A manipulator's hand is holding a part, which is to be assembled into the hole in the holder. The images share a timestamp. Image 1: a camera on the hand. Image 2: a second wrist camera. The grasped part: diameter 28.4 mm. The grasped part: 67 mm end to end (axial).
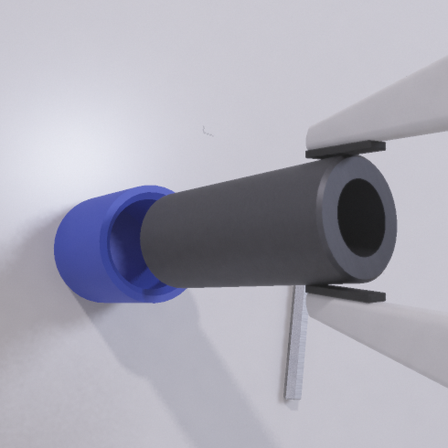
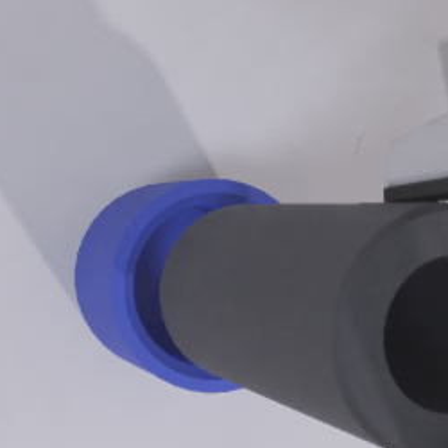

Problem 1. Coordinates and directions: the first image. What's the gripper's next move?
It's lined up and straight, so push it straight in.
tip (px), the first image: [182, 240]
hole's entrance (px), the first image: [155, 243]
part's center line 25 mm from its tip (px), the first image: [237, 233]
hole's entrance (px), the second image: [218, 286]
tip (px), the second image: [246, 292]
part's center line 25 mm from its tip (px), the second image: [305, 304]
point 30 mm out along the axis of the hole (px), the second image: [280, 299]
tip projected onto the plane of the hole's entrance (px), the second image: [218, 286]
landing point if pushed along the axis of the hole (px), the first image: [155, 243]
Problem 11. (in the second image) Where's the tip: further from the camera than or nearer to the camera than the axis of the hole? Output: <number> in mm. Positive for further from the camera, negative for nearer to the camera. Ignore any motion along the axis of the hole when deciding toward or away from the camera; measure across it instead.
0
